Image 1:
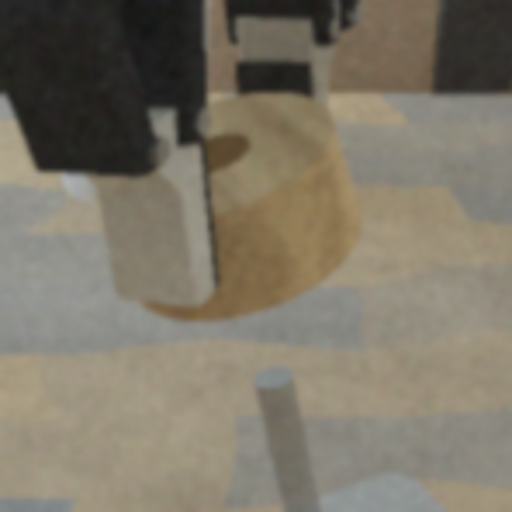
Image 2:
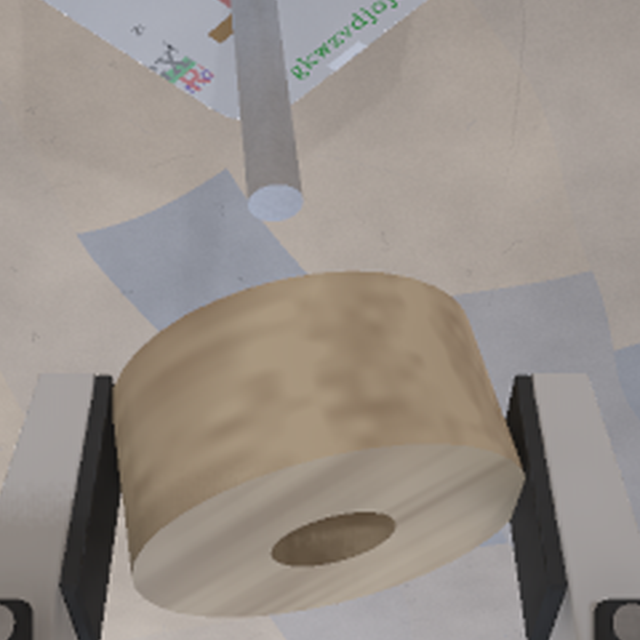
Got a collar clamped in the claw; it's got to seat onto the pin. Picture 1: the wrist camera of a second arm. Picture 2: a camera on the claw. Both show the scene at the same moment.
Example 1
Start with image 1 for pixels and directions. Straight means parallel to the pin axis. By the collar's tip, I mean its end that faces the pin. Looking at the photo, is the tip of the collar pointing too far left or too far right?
It's pointing too far right.
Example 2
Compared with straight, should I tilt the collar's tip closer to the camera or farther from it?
Closer to the camera.
